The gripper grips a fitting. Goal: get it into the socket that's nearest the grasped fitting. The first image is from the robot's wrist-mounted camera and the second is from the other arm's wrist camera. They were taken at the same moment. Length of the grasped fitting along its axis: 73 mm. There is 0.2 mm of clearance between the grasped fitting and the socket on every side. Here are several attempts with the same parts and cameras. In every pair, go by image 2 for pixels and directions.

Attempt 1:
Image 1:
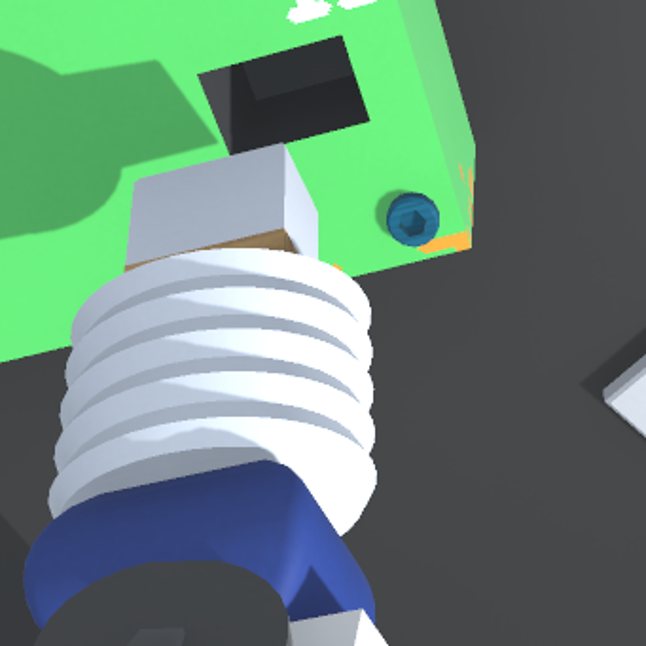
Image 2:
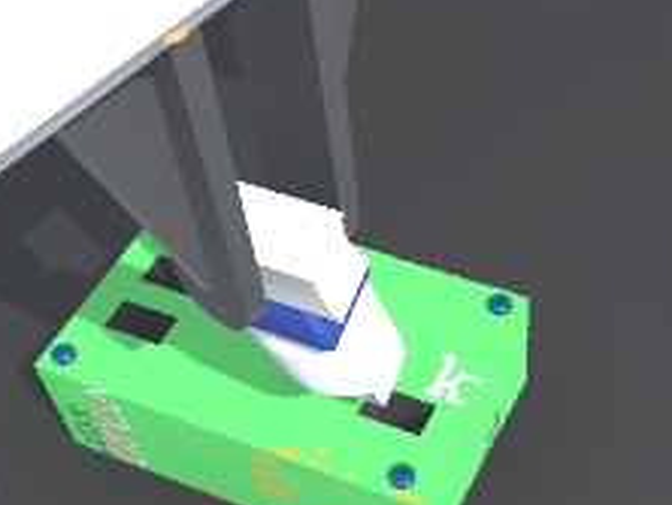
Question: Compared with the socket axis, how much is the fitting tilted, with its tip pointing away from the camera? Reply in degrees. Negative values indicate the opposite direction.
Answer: +17
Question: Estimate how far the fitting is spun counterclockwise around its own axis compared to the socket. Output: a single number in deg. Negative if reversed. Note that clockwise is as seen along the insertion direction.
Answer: -1
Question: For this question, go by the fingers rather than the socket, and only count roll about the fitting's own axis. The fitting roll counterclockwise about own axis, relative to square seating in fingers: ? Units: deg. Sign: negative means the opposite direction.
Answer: +14
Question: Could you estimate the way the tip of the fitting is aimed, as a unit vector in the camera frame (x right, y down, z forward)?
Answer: [0.23, 0.21, 0.95]

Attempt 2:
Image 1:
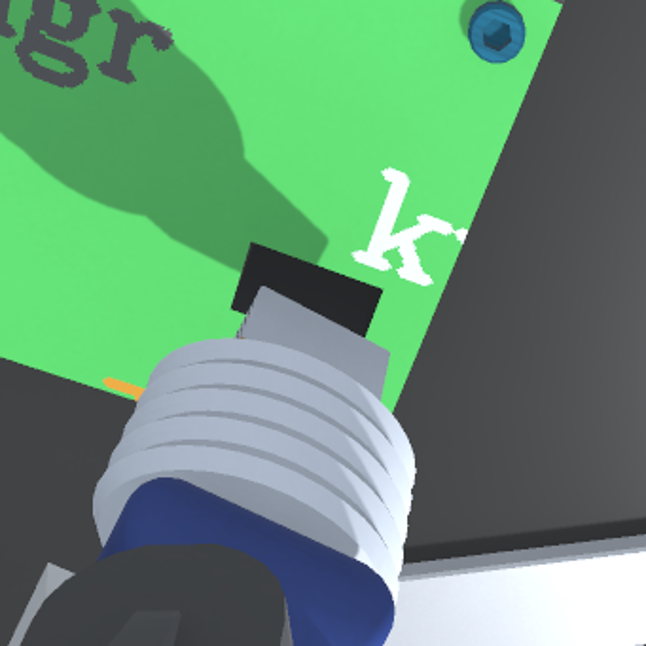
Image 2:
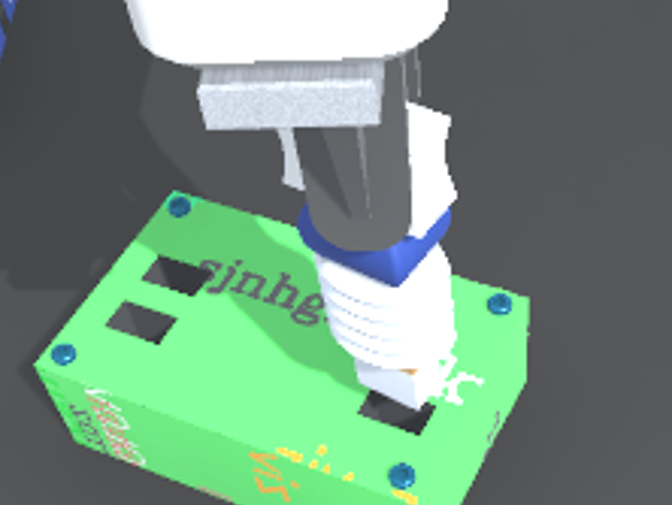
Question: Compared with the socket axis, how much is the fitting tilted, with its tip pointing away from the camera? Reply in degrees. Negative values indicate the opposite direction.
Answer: 0
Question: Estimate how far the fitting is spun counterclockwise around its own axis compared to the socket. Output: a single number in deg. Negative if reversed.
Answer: -8
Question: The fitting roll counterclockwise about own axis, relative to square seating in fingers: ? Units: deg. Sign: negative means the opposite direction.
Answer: -31
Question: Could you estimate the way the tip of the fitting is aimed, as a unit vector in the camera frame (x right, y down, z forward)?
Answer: [0.11, 0.51, 0.85]

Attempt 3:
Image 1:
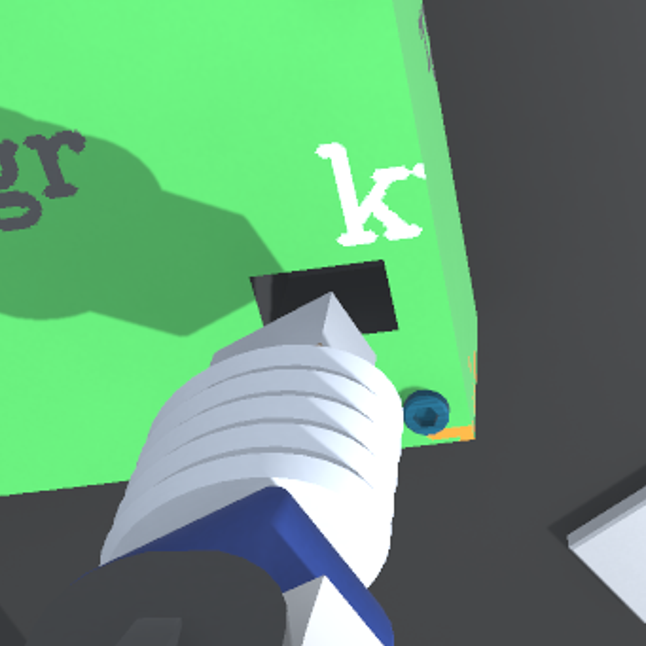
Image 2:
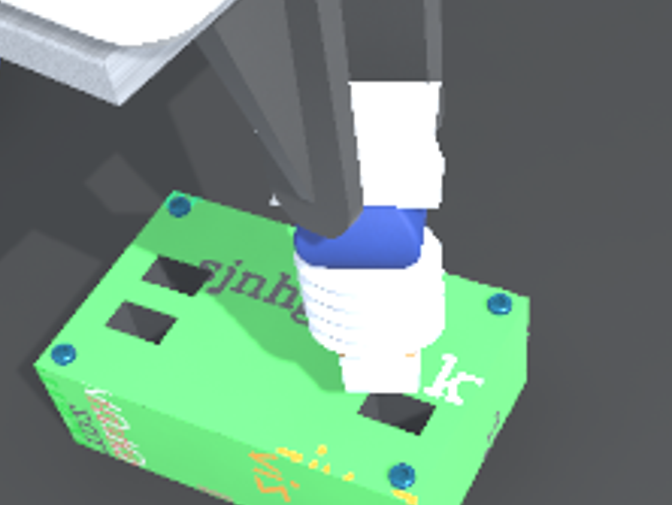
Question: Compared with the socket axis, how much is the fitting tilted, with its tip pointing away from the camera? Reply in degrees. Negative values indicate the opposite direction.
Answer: 0
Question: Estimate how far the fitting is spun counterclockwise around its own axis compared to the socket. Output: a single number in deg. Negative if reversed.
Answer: +21
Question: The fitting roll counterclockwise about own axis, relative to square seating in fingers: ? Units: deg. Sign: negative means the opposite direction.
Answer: +28
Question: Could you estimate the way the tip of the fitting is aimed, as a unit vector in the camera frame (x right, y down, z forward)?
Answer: [0.08, 0.51, 0.86]

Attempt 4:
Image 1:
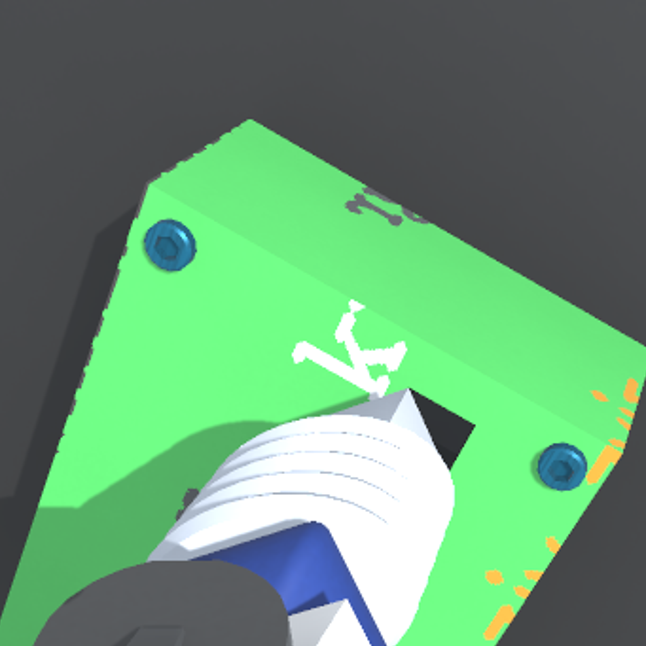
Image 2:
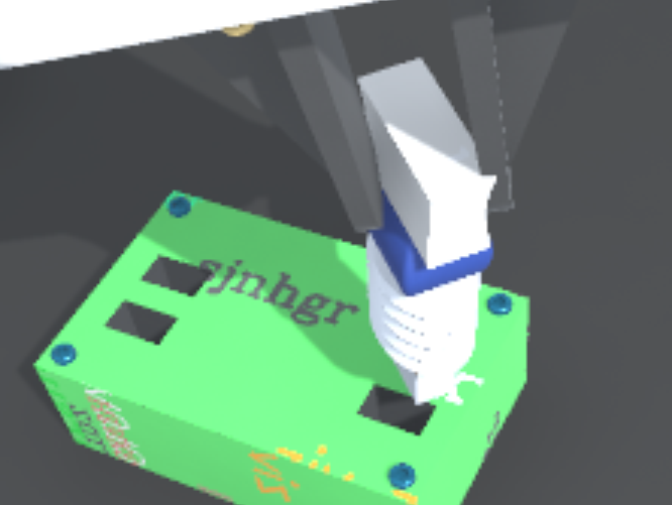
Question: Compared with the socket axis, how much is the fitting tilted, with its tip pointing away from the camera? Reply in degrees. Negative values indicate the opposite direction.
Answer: +5
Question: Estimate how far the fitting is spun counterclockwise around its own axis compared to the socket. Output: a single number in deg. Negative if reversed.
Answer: -40
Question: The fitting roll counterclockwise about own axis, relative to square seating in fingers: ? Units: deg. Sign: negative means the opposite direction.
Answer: +22
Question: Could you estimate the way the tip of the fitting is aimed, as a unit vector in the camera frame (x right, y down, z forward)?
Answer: [0.01, 0.43, 0.90]
